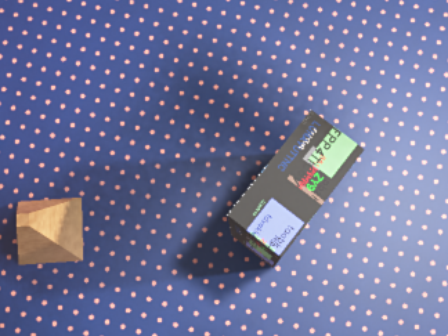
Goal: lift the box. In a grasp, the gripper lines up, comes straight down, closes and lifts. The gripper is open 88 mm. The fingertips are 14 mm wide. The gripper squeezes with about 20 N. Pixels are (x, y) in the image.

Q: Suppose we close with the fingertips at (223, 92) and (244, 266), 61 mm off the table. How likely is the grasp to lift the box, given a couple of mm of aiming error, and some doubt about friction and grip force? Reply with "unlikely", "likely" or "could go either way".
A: unlikely
